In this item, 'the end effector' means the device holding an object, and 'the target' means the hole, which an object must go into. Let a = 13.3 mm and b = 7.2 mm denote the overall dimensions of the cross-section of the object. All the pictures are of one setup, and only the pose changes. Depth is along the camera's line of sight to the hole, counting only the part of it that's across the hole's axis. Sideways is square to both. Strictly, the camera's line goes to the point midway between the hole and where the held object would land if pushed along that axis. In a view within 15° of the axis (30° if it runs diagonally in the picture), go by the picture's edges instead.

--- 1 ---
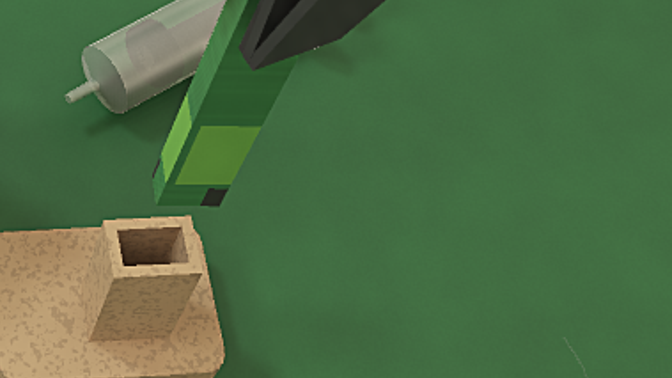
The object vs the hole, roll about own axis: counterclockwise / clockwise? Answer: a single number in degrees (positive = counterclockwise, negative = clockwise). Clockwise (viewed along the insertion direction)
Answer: -3
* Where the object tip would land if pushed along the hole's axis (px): [158, 250]

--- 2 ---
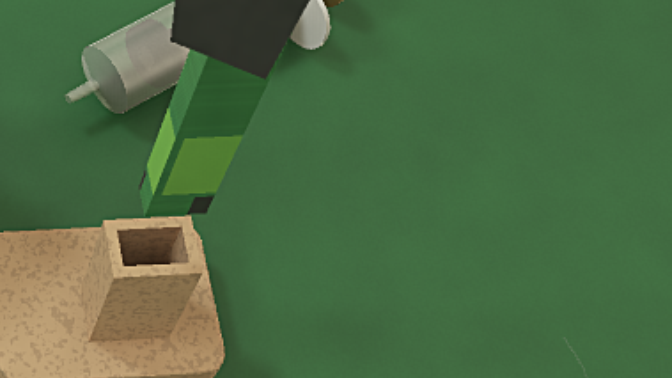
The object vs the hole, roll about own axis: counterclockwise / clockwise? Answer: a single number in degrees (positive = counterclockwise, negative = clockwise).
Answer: 0
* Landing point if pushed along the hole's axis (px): [153, 244]
